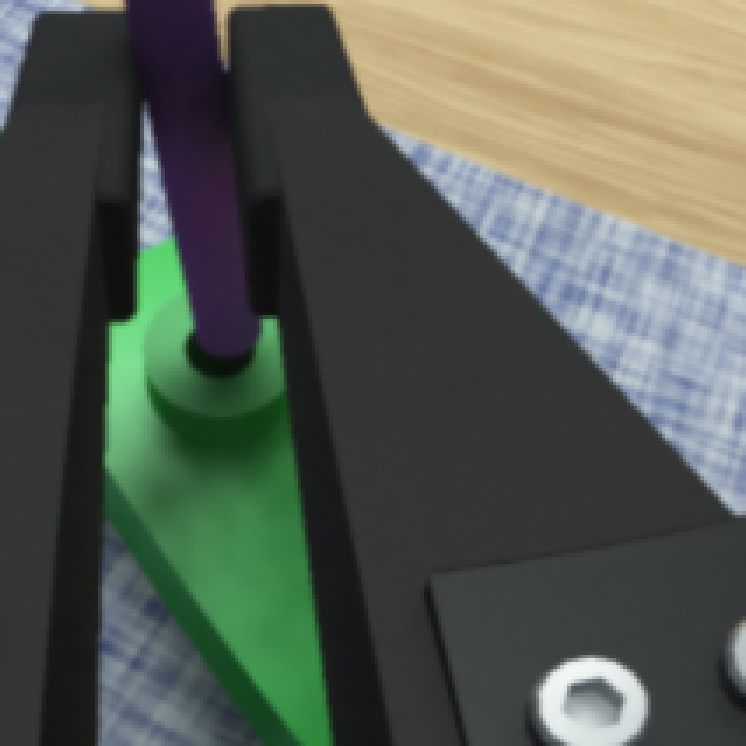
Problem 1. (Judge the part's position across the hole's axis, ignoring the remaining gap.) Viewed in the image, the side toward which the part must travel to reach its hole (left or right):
Left
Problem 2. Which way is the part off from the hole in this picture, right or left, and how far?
Right, 1.1 mm
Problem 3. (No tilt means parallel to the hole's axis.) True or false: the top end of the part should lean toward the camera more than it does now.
True
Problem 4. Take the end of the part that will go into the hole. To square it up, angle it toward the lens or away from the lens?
Away from the lens
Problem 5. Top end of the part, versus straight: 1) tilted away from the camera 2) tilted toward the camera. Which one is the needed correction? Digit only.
2
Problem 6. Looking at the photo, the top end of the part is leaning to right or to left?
left
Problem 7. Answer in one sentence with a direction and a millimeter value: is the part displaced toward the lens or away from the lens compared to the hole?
It is displaced 1.0 mm away from the lens.
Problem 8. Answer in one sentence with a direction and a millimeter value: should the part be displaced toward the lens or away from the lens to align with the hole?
It should be displaced 1.0 mm toward the lens.
